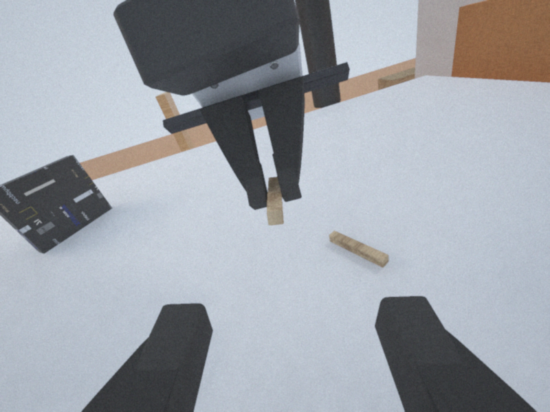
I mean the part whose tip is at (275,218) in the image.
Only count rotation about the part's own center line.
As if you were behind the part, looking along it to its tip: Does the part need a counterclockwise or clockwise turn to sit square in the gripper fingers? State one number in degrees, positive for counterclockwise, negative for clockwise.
-9

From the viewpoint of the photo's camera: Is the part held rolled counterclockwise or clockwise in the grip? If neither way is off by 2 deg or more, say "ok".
Clockwise

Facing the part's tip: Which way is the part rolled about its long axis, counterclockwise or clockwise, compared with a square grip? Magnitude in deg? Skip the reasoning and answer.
Clockwise, 9 deg
